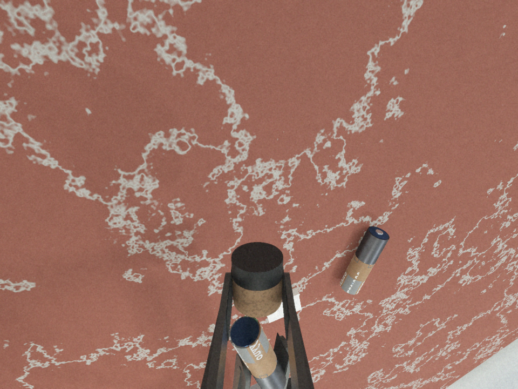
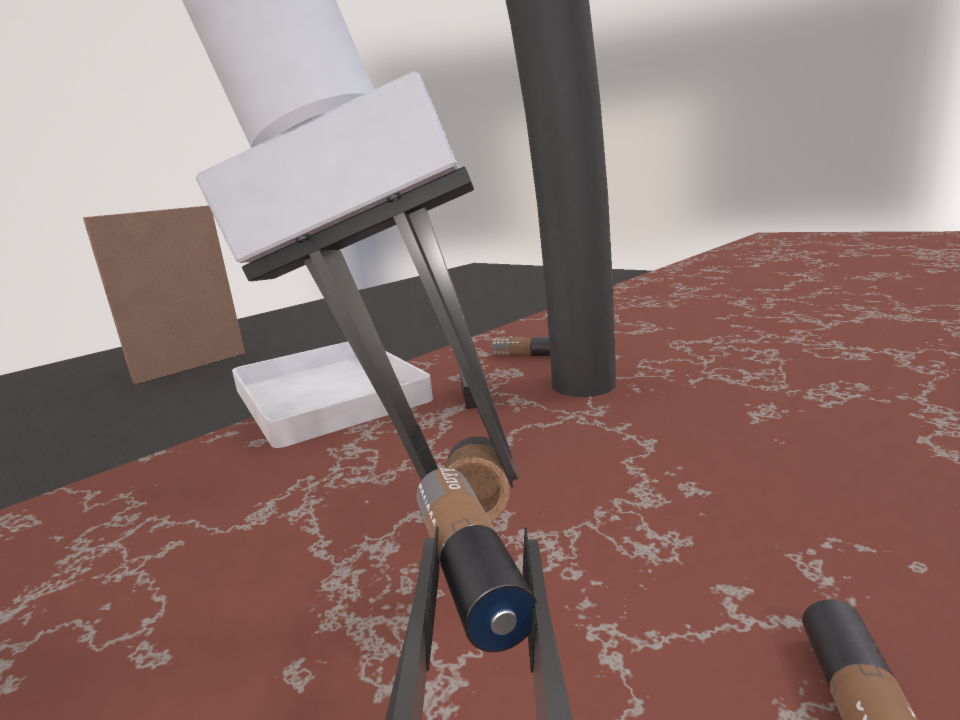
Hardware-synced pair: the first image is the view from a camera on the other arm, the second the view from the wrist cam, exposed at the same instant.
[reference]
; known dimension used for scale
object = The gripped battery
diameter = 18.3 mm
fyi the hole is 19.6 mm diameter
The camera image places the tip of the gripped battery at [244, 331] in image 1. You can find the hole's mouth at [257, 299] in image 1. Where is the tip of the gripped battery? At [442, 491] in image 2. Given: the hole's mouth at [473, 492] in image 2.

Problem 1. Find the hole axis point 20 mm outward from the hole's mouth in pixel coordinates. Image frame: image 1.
[257, 326]
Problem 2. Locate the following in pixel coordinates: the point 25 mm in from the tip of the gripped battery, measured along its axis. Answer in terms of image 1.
[256, 352]
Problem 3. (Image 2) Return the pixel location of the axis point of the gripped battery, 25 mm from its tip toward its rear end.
[460, 530]
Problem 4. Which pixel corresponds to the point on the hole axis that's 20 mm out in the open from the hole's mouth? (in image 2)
[469, 514]
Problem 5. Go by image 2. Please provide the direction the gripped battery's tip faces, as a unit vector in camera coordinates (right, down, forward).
[-0.28, -0.23, 0.93]
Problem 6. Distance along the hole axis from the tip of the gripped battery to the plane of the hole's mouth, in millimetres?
14.0 mm
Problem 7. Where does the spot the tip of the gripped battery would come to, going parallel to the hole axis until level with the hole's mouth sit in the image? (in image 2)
[447, 477]
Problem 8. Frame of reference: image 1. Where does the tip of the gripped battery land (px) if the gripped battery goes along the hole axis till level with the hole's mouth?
[244, 311]
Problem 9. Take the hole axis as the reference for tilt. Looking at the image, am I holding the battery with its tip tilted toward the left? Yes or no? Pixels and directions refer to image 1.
Yes
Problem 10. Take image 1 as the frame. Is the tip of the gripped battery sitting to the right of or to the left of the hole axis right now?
Left
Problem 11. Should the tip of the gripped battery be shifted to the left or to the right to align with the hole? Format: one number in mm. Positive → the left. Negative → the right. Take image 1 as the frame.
-7.3
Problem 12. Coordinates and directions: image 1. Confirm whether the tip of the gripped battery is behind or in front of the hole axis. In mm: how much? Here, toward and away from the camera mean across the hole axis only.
8.6 mm in front
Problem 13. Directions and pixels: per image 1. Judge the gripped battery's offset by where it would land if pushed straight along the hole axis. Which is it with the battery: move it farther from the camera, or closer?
Move it farther from the camera, 8.6 mm.
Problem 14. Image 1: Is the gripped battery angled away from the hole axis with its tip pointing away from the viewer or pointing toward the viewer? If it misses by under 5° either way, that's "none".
Toward
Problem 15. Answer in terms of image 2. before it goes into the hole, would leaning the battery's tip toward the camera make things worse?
yes
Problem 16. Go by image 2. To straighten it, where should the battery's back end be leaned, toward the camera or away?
It should be leaned toward the camera.
